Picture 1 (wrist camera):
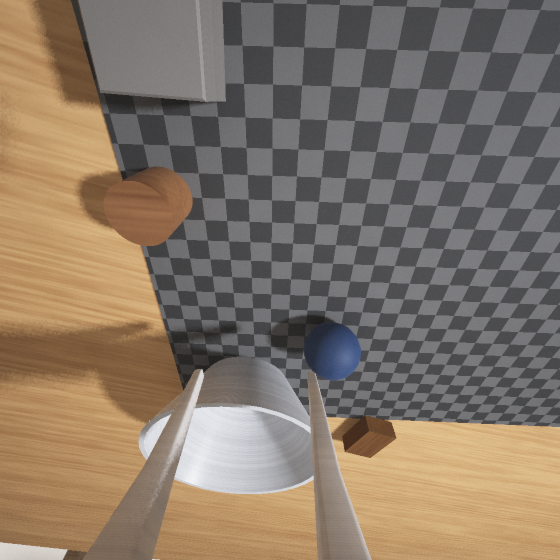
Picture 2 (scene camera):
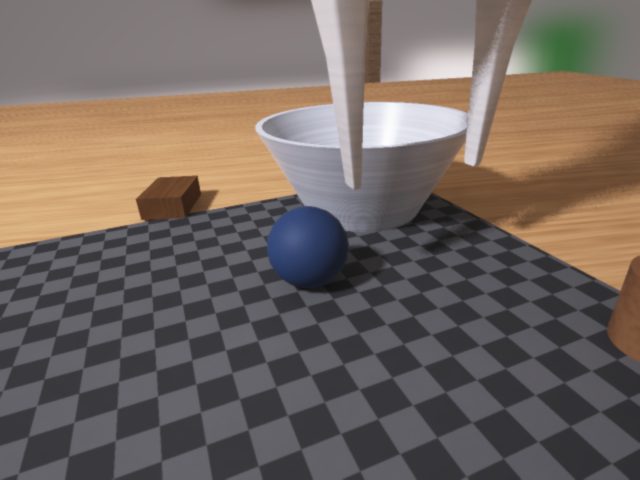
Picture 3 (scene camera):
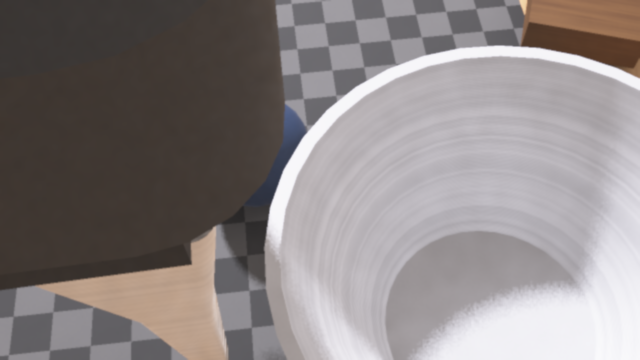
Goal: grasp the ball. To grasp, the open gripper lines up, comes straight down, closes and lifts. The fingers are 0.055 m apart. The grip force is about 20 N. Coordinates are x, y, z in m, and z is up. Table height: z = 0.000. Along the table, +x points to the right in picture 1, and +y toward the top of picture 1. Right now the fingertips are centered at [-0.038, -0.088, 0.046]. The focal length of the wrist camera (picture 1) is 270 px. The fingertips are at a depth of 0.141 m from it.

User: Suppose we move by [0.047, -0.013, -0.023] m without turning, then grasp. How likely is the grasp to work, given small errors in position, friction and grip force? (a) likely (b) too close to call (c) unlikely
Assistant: b
